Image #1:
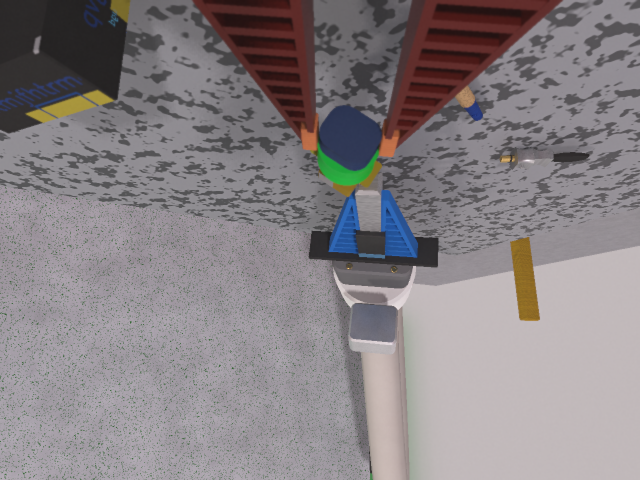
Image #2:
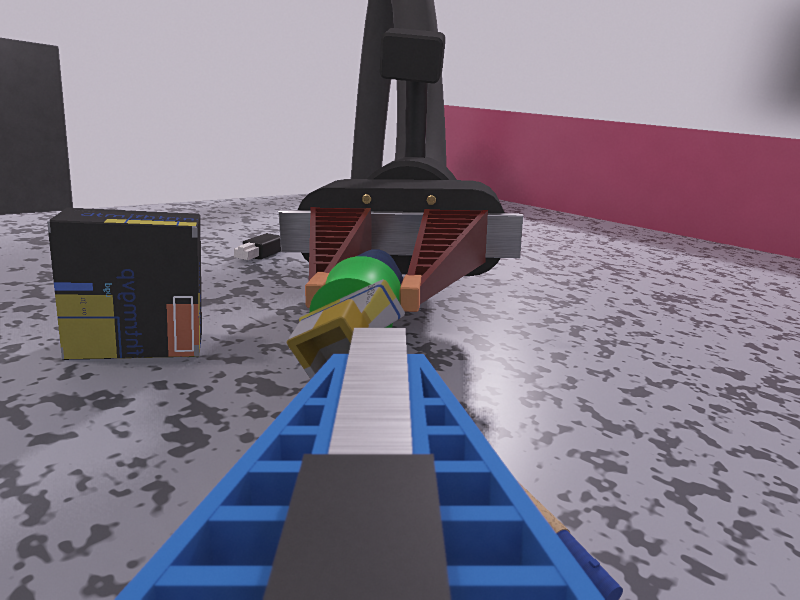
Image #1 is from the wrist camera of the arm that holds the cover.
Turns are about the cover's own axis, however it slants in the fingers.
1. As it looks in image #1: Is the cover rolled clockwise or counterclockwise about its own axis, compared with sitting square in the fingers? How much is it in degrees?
28° clockwise
